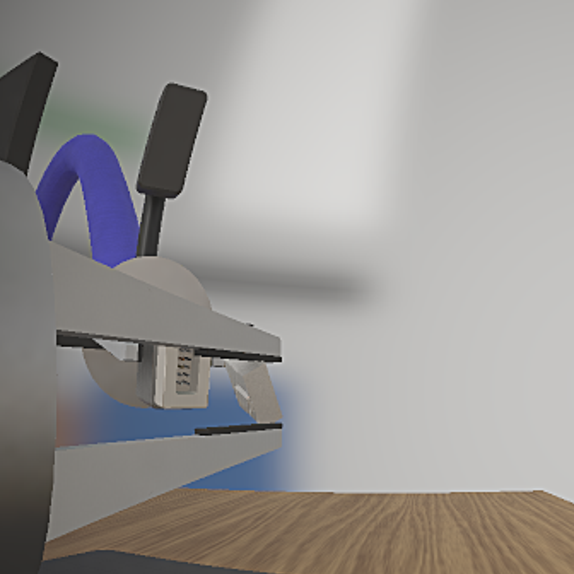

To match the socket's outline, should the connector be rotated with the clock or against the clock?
with
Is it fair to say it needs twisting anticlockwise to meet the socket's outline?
No
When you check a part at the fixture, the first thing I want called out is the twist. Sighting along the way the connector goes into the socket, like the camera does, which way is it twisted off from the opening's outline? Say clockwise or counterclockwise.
counterclockwise
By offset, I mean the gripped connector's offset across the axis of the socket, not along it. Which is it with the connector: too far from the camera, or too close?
Too far from the camera, 13.9 mm.
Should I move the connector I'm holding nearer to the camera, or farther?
I should move it nearer.
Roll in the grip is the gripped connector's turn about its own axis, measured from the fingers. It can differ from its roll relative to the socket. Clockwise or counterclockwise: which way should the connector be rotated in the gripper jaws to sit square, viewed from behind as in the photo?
Clockwise
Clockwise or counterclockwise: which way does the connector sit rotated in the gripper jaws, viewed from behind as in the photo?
Counterclockwise
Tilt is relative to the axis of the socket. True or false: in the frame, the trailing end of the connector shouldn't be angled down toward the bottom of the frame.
True
